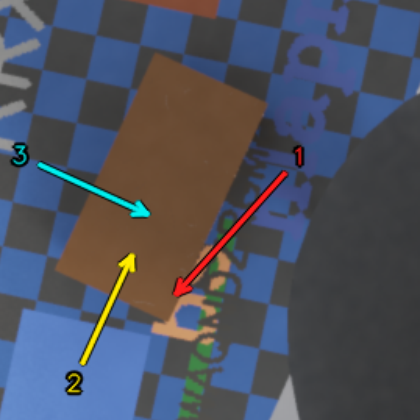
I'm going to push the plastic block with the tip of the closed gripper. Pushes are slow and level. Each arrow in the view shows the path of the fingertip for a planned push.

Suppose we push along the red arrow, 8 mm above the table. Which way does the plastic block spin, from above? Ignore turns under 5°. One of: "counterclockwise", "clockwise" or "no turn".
clockwise
